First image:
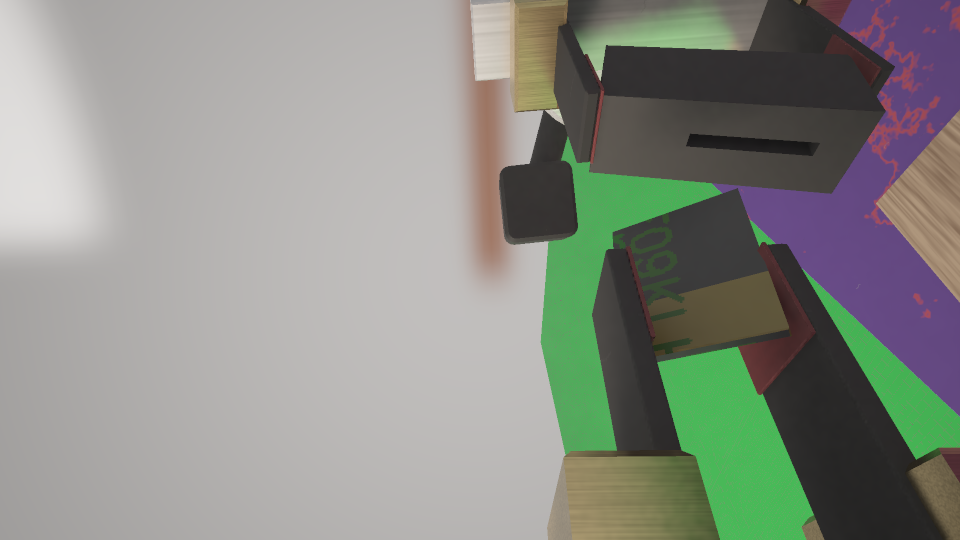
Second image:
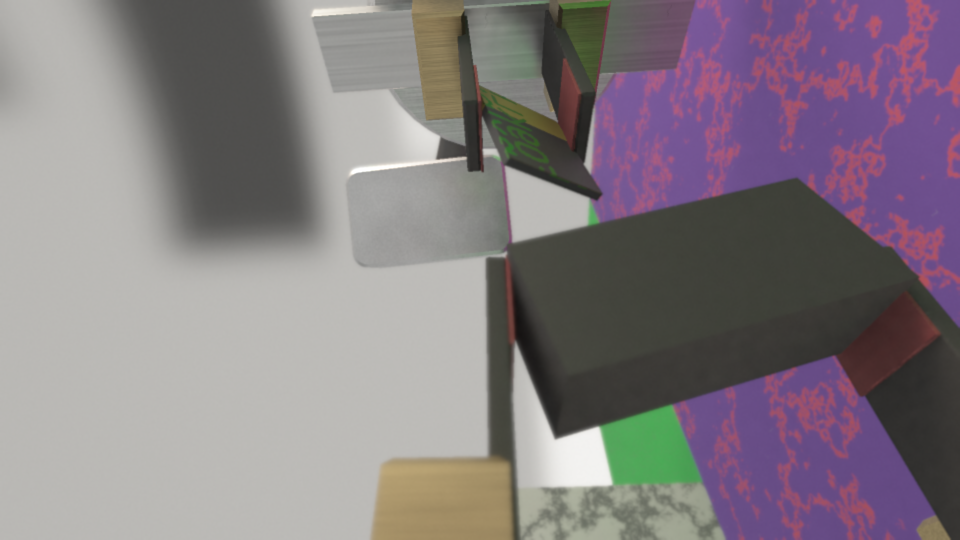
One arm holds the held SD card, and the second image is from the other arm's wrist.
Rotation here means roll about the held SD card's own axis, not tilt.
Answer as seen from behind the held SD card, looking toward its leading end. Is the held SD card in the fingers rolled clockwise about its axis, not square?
no

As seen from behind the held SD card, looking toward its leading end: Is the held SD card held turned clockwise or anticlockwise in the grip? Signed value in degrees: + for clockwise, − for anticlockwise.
-32

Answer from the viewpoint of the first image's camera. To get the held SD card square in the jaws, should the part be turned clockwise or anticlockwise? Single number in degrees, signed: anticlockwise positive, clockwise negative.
-32

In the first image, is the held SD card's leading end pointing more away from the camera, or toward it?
away
